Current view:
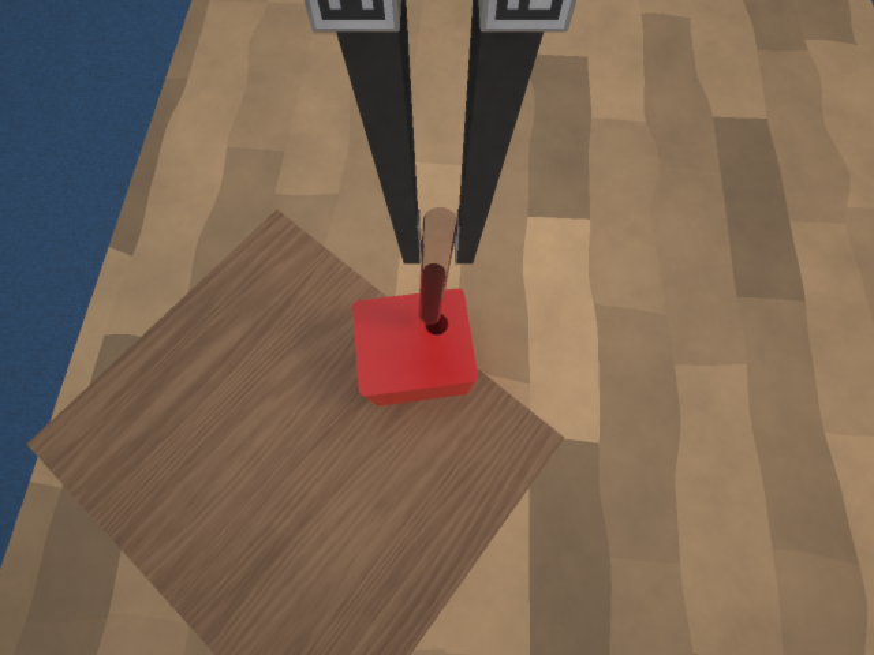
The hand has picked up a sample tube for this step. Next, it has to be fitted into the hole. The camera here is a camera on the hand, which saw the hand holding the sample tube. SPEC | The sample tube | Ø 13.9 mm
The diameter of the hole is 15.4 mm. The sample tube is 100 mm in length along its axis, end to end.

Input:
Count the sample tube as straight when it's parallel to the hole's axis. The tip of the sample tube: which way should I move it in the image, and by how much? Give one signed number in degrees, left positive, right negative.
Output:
-4°
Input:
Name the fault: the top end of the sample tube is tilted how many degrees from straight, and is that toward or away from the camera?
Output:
3 degrees away from the camera
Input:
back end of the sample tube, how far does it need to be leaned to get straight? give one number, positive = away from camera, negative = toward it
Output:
-3°
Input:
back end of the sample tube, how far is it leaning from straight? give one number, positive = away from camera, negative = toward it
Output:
+3°
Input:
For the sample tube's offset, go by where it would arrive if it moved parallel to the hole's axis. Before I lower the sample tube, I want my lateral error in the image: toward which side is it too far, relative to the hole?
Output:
The left.
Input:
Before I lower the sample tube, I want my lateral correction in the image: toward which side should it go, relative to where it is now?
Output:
The right.
